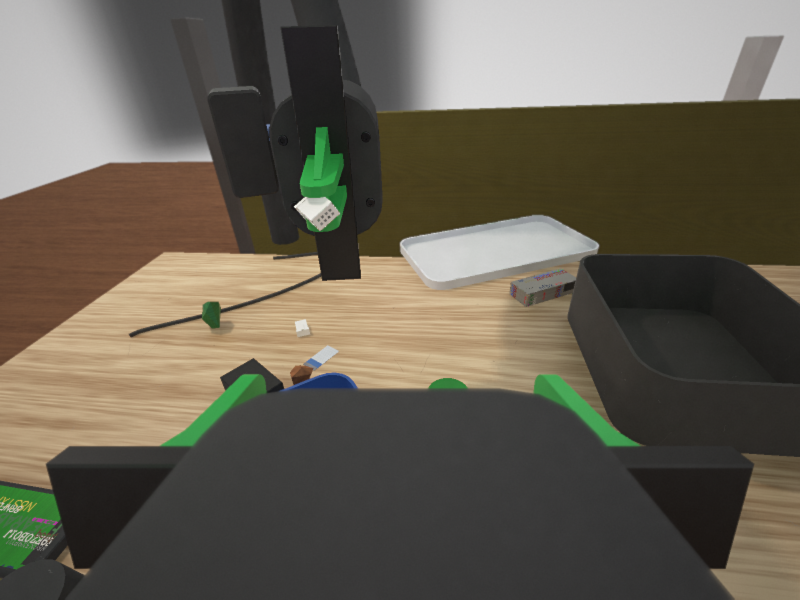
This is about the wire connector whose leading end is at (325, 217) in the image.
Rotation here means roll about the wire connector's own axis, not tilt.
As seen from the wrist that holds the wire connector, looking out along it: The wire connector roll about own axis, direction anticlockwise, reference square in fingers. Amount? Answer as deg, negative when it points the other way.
-29.5
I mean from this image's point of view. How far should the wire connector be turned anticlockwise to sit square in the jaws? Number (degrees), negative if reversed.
-29.5
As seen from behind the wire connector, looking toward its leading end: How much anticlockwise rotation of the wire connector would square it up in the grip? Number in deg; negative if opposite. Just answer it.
29.5
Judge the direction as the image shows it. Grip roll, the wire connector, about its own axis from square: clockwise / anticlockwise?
anticlockwise
